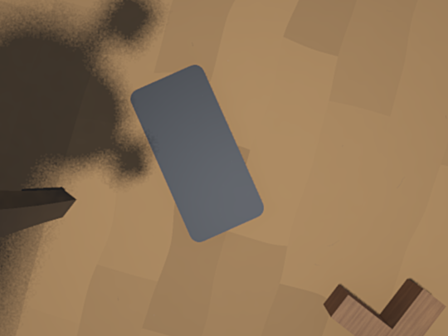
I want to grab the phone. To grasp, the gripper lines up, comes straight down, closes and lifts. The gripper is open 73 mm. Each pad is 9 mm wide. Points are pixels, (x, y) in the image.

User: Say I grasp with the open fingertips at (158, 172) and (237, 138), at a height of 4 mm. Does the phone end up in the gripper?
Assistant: Yes.
